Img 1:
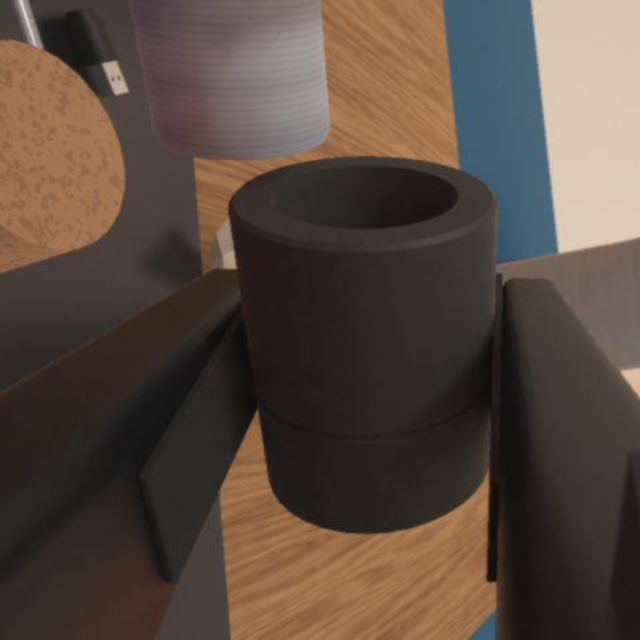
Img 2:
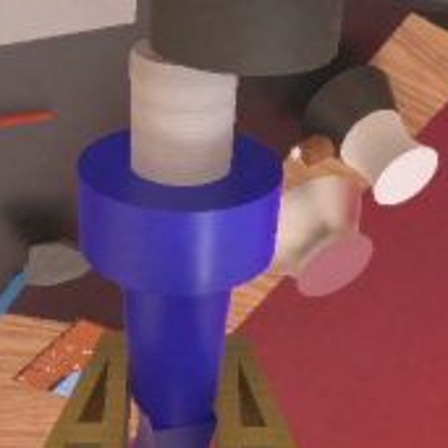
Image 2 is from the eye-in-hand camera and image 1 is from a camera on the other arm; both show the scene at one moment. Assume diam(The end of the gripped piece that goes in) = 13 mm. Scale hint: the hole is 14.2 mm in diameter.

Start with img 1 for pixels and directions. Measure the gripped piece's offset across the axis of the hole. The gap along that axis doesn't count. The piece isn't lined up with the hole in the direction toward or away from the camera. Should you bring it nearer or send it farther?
Nearer

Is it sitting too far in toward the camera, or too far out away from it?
Too far out away from it

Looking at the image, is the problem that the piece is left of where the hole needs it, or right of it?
It's left of it.

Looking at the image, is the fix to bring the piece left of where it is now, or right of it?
The fix is to bring it right.
